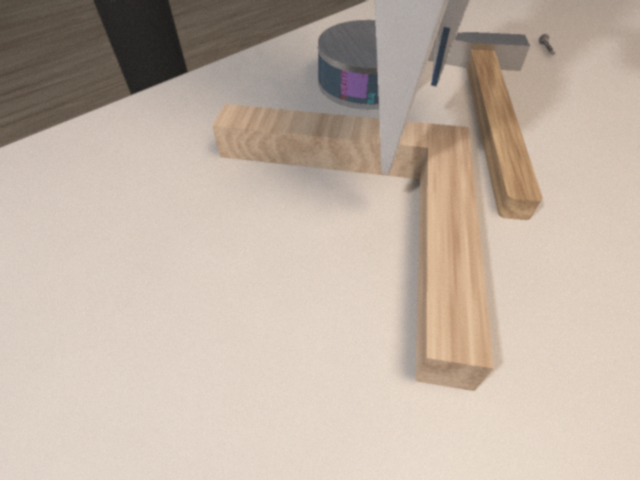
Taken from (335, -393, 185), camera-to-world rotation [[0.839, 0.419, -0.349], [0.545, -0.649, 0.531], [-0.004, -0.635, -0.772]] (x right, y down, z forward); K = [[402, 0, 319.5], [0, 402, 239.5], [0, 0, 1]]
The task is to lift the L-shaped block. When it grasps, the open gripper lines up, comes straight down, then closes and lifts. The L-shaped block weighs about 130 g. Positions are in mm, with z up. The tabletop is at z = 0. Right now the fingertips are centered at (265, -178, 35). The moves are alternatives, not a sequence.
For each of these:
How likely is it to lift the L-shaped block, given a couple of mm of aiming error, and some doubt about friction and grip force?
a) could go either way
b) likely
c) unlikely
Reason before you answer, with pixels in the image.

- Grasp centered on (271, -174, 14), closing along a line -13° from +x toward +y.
Open fingertips: (364, 119) and (482, 185)
Their height above the table: 14 mm
Way in: clear.
The fingers overlap it by 12 mm from their tips.
They meet a corner or a slope.
That's too steep for friction to hold.
Answer: c

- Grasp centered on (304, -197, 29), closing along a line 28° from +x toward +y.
Open fingertips: (373, 164) and (543, 173)
Their height above the table: 29 mm
Way in: clear.
Between the pads: nothing. They close 3 mm short of it.
Answer: c

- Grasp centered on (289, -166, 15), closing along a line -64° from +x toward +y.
Open fingertips: (456, 203) and (443, 109)
Their height above the table: 15 mm
Way in: a finger hits the L-shaped block at (464, 190).
Answer: c
